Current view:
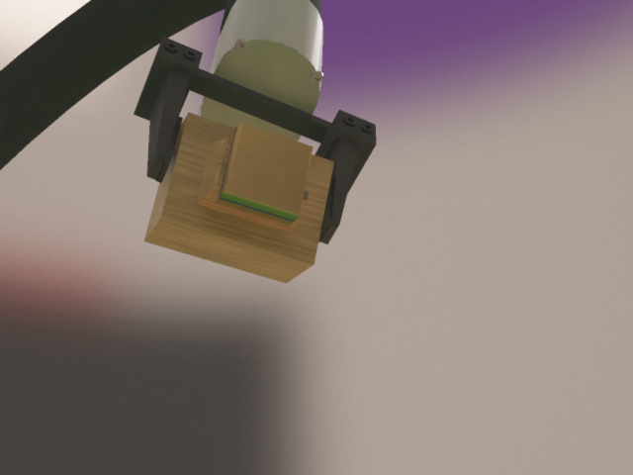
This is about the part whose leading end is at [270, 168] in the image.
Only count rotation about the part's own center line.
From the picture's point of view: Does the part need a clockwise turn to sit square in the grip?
Yes
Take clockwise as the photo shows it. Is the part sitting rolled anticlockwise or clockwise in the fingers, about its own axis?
Anticlockwise
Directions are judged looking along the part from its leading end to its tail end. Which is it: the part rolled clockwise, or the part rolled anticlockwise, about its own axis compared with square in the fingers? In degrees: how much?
Anticlockwise, 4.0°
